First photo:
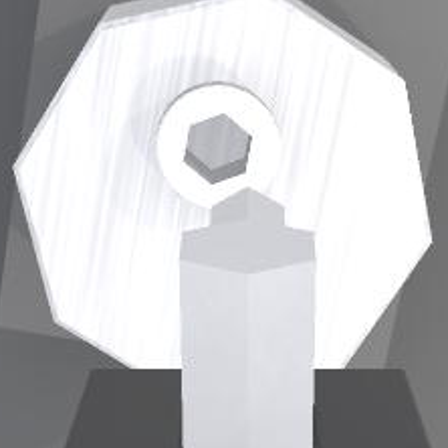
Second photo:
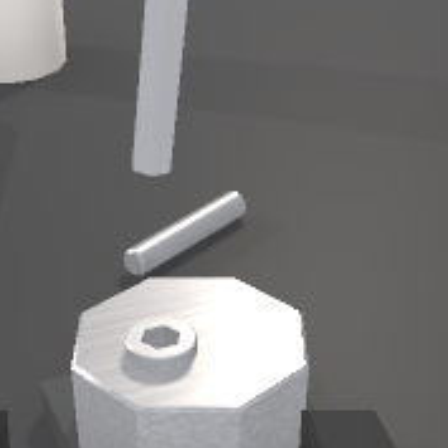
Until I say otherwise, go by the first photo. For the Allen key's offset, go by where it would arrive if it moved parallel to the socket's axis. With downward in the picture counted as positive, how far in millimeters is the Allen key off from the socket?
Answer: +0.7 mm
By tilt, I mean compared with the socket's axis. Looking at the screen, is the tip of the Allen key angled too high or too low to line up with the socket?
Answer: Too high
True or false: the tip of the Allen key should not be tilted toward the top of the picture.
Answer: True
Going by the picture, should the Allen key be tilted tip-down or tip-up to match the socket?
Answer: tip-down
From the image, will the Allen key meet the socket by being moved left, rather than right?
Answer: Yes
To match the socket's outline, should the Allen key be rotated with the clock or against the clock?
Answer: with
